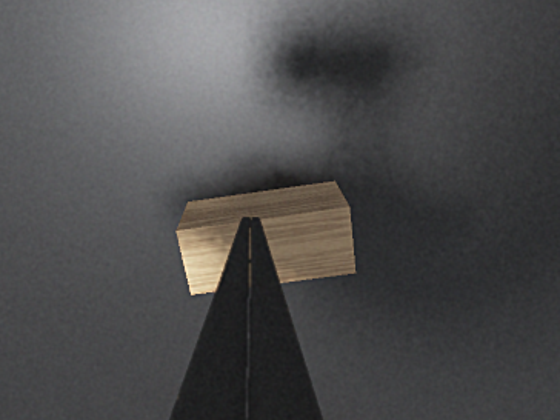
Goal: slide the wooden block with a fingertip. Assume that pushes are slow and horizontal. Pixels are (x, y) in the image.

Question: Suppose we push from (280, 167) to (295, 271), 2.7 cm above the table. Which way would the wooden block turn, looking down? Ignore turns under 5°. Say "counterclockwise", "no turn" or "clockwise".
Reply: clockwise
